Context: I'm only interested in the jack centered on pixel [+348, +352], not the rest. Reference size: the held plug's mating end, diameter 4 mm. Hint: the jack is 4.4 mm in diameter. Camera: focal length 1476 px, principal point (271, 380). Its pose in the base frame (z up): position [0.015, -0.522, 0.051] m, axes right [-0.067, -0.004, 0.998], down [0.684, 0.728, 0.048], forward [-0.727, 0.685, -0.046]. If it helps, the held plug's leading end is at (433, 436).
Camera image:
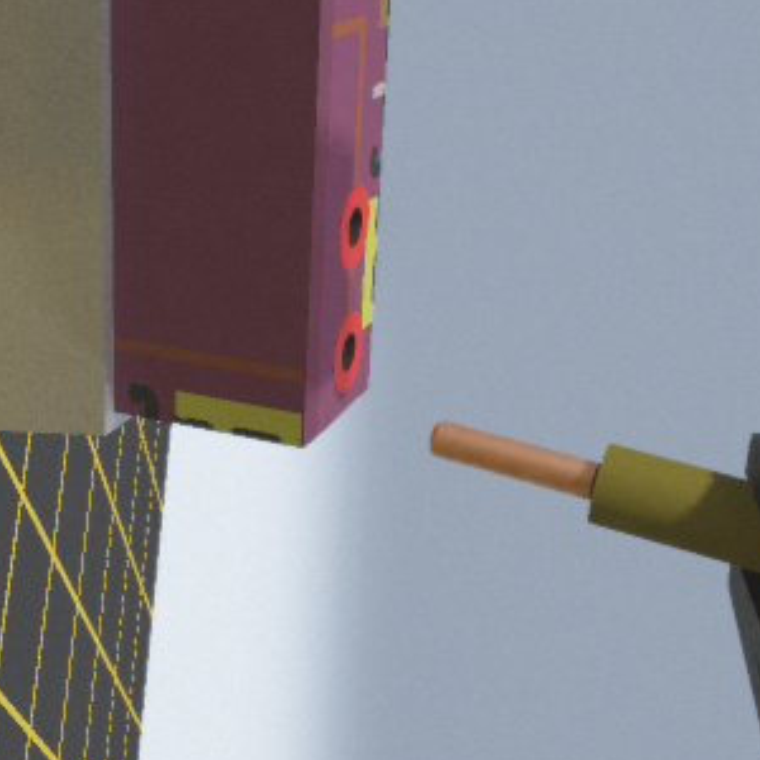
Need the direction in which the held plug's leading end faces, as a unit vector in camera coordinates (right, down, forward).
[-0.91, -0.25, 0.33]
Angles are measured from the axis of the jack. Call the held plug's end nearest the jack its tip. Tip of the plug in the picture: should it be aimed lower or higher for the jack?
lower
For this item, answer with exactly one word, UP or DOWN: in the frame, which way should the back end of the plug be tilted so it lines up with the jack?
UP
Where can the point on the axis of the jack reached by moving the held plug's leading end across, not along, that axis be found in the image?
(437, 367)
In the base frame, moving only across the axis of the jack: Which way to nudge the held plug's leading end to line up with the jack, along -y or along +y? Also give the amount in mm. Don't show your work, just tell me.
-y, 7.4 mm
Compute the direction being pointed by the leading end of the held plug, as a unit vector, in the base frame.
[-0.35, 0.04, -0.94]
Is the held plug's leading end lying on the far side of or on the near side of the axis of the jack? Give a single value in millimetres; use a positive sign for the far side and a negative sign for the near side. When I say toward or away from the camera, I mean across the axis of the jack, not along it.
3.2
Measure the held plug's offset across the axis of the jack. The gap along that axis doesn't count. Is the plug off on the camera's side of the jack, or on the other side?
the other side
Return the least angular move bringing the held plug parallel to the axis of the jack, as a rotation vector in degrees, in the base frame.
[5, -2, -2]
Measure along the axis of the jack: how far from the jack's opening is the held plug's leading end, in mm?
10.0 mm
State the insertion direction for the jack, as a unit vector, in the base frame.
[-0.31, 0.13, -0.94]
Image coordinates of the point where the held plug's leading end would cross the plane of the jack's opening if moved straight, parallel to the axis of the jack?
(345, 420)
